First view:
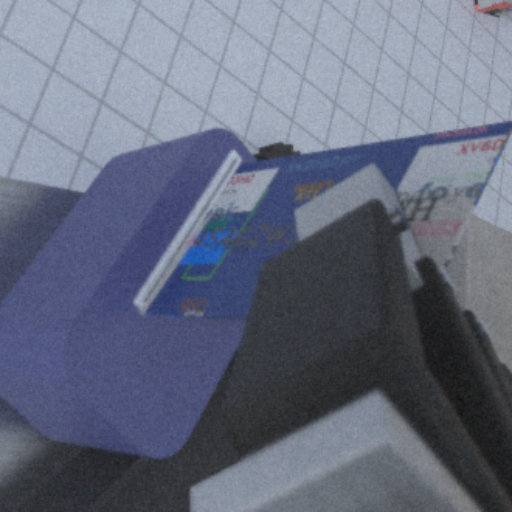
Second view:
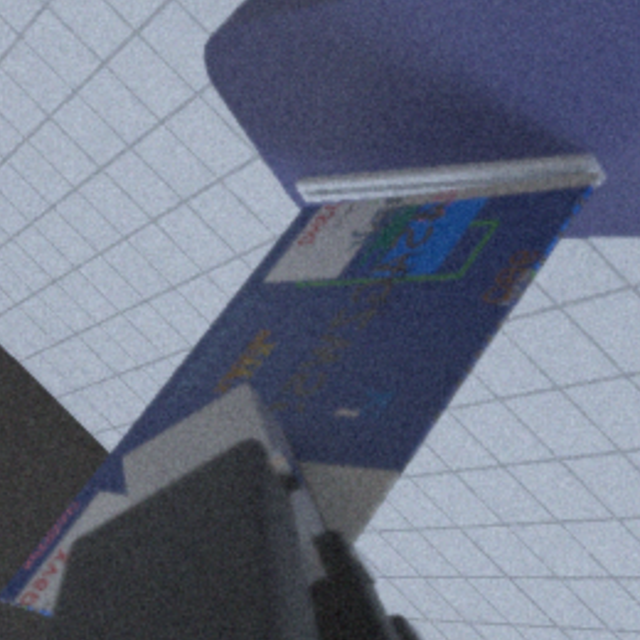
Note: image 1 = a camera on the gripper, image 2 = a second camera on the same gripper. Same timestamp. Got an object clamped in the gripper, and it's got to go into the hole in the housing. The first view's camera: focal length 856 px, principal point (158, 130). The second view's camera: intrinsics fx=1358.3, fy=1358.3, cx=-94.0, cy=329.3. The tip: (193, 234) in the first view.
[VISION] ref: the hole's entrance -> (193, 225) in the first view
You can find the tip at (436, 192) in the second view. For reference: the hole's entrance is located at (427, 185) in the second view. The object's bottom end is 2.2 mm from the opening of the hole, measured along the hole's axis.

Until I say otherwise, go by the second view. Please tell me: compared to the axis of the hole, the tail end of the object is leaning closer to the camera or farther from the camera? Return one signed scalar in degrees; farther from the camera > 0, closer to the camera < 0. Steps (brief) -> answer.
If it were straight, the object would be seen about 55° from end-on
It's seen about 52° from end-on
Its tail end leans 55 - 52 = 3° closer to the camera, so its tip points farther from the camera
Answer: -3

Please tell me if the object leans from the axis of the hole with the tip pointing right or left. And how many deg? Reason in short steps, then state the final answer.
Tip at (436, 192)
30 mm back along its center line: (334, 331)
If it were straight, that would be at (322, 330)
The difference has a component of 10.2 px right
At about 7.13 px/mm, that's 10.2 / 7.13 = 1.4 mm
Its tail end leans asin(1.4 / 30) = 3° that way, so its tip points left
Answer: left, 3°

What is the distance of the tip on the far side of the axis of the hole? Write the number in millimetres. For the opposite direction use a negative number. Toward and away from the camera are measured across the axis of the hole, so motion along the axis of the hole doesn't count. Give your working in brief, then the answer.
The second view: tip at (436, 192), hole at (427, 185)
The first view: tip at (193, 234), hole at (193, 225)
Let g be the gap along the axis, d the offset away from the second view's camera, and s the offset to the right in the second view
s ≈ 1.7 mm
In the second view it looks 0.1 mm out along the axis: 0.82 g + 0.57 d = 0.1
In the first view it looks 2.4 mm across the axis (down is positive): -0.96 d - 0.28 s = 2.4
Solving: g = 2.2 mm, d = -3.0 mm
Answer: -3.0

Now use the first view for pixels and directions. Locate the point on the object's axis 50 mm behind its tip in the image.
(330, 226)

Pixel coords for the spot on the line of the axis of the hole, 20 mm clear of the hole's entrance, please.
(244, 218)

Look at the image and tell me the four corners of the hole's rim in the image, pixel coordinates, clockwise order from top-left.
(234, 159), (236, 162), (148, 300), (145, 297)

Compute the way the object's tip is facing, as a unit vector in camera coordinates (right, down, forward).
[-0.58, 0.14, 0.80]

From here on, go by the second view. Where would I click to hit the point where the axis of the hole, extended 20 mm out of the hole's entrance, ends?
(353, 273)

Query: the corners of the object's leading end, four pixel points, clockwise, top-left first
(309, 205), (591, 171), (594, 176), (312, 209)

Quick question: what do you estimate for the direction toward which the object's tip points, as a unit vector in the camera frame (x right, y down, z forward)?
[0.63, -0.70, 0.35]

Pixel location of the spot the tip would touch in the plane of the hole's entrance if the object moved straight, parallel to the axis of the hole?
(444, 183)

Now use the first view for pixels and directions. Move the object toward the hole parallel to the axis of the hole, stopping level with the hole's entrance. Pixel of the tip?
(188, 235)

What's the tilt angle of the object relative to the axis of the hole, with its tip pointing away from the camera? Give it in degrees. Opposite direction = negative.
4
